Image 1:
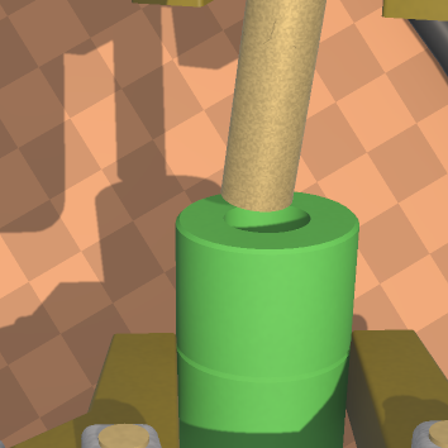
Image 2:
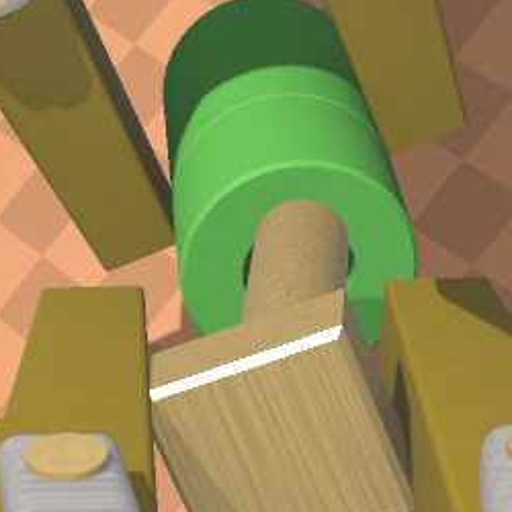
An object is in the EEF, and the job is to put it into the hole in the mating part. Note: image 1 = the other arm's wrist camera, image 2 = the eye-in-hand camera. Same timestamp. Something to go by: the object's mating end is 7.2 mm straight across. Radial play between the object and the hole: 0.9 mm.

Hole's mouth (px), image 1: (266, 217)
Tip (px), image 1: (256, 195)
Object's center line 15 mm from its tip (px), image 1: (279, 46)
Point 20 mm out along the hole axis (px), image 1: (273, 18)
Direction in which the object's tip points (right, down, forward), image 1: [-0.07, 0.80, 0.60]
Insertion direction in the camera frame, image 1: [0.03, 0.86, 0.51]
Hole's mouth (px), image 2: (298, 272)
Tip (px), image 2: (301, 243)
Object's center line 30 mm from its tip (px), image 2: (281, 419)
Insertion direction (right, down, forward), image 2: [0.03, -0.53, 0.85]
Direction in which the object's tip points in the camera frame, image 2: [0.17, -0.48, 0.86]
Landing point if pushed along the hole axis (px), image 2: (297, 222)
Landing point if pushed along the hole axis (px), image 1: (255, 231)

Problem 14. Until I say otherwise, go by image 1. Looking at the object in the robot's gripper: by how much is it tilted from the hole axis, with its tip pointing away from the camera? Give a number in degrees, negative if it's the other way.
+6

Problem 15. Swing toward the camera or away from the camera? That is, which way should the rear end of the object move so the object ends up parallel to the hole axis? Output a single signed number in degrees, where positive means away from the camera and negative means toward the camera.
+6

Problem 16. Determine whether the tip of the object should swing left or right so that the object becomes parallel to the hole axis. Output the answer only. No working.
Right

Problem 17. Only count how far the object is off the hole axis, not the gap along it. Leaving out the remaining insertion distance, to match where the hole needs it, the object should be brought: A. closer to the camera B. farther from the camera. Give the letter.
B
